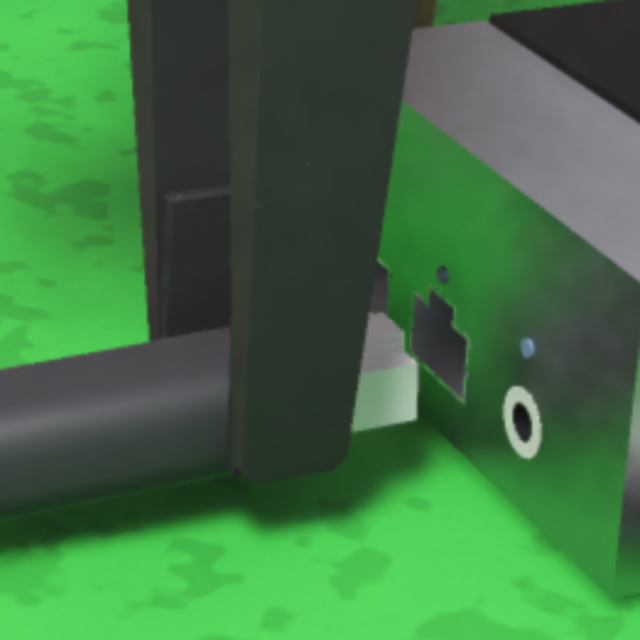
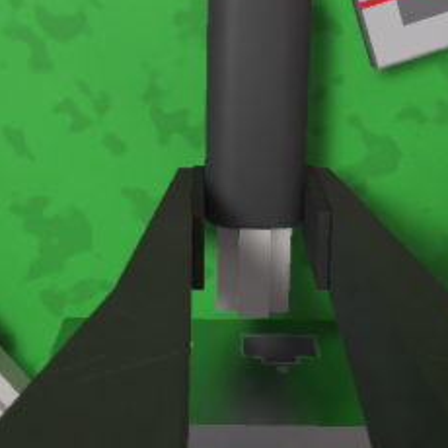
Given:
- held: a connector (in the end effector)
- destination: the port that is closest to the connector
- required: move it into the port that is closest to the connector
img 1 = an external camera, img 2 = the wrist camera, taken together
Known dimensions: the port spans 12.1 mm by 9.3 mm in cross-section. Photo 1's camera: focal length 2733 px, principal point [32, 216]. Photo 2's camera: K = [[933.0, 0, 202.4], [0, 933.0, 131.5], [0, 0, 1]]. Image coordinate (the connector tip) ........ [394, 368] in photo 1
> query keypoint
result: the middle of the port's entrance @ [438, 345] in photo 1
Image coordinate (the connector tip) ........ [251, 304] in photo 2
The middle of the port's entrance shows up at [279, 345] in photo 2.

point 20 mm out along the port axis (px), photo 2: [282, 234]
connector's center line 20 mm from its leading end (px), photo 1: [220, 401]
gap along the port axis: 8.0 mm
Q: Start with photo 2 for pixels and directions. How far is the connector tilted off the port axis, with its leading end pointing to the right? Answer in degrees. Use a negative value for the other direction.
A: -1
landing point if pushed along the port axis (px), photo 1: [460, 357]
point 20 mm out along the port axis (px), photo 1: [271, 372]
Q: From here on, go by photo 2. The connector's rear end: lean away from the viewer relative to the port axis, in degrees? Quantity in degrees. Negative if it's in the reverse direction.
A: 2
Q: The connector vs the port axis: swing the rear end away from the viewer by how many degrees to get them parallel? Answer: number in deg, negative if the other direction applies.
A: -2
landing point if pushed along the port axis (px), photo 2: [250, 348]
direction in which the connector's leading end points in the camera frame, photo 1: [0.94, -0.16, 0.29]
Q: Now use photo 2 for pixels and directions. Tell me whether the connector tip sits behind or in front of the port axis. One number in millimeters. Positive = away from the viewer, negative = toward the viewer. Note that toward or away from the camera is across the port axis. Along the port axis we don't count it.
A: -1.2
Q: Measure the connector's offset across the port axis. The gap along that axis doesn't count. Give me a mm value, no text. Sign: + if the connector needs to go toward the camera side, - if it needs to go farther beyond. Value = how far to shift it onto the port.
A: -1.2
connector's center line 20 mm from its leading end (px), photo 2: [254, 188]
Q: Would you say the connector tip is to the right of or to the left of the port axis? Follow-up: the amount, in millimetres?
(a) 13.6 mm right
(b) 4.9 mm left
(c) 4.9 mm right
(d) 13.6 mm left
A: b
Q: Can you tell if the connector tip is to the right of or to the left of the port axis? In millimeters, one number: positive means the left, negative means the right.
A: 4.9
